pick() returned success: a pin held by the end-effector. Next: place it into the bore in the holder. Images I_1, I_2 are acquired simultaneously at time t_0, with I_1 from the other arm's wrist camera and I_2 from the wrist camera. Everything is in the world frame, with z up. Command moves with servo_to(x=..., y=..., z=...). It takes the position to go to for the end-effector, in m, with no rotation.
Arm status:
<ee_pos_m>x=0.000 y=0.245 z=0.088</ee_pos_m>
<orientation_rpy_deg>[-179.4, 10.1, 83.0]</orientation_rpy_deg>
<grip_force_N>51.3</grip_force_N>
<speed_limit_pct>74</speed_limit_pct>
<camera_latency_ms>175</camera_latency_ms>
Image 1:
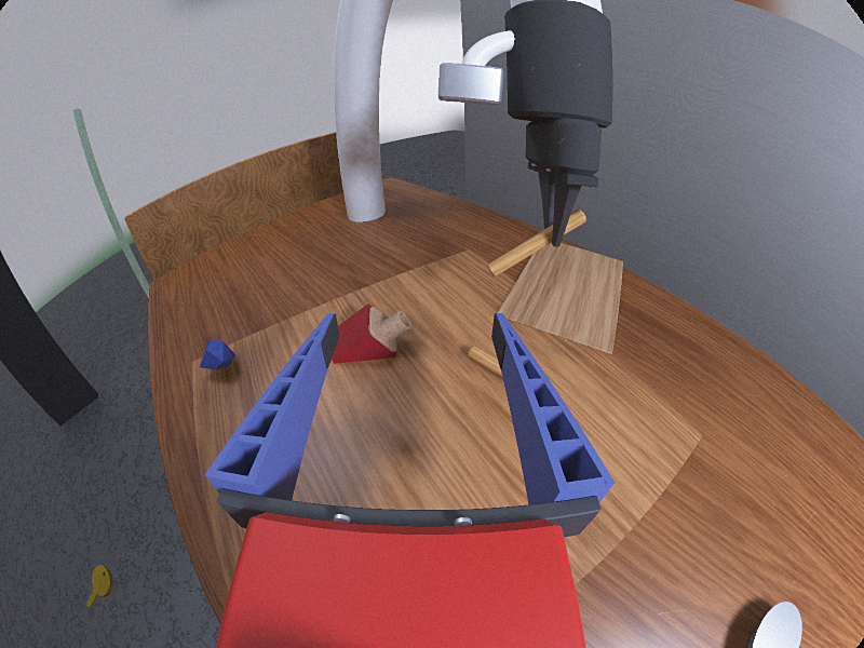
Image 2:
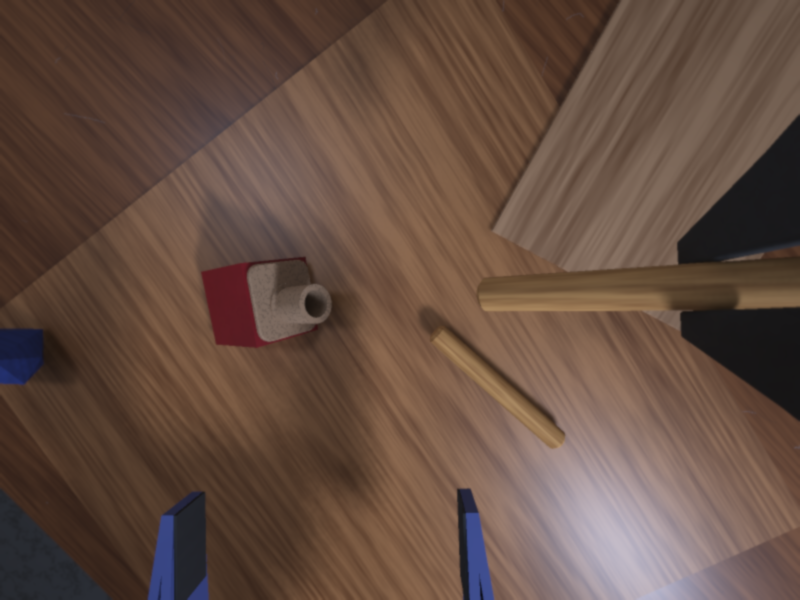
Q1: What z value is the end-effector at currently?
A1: 0.088 m

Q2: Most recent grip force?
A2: 51.3 N

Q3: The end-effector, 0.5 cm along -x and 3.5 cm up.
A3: servo_to(x=-0.005, y=0.245, z=0.123)
